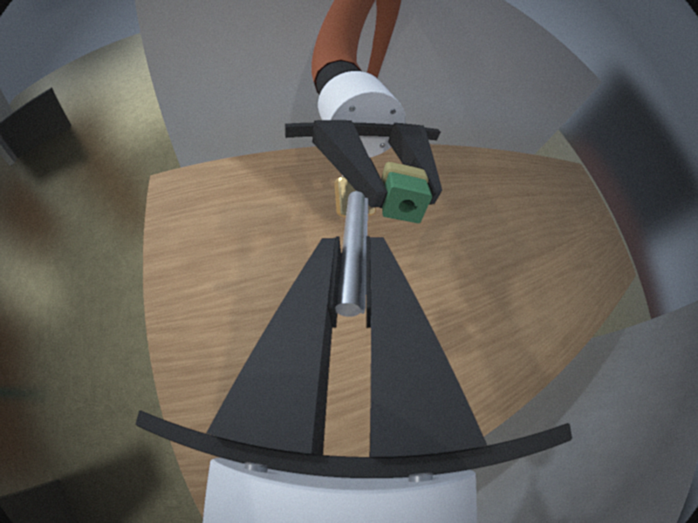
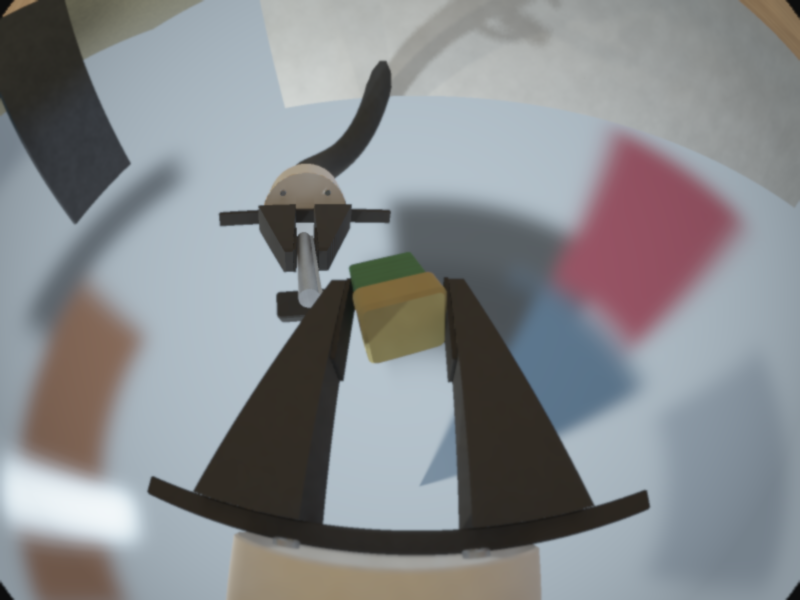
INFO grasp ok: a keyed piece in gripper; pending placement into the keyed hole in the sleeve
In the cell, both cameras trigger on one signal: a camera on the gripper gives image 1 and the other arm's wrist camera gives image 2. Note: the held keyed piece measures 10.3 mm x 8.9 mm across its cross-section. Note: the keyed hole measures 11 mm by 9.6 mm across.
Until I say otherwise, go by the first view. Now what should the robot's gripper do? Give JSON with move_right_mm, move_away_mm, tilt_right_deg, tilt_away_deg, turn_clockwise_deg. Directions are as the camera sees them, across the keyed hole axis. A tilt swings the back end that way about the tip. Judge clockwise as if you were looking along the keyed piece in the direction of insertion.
{"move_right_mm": 27.4, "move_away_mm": 13.7, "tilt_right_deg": 1, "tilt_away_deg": 1, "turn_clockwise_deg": 3}

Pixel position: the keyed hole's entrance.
[406, 206]

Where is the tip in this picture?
[356, 198]

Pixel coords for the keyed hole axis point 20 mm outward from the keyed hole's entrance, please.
[411, 228]

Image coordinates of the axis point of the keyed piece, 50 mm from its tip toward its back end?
[351, 268]

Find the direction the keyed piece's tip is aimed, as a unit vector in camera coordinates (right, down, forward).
[0.06, -0.72, 0.69]

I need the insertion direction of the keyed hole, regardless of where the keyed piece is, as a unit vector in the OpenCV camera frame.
[0.04, -0.74, 0.68]

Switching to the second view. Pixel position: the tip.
[309, 298]

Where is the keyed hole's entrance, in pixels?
[383, 282]

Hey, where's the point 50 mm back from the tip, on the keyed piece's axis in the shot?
[304, 251]

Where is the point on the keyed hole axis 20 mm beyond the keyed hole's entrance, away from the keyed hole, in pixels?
[372, 260]

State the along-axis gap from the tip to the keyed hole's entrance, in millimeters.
7.7 mm

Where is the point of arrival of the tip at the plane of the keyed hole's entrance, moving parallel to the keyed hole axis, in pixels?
[310, 309]

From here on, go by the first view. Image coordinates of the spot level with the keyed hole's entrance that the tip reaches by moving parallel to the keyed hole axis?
[356, 190]
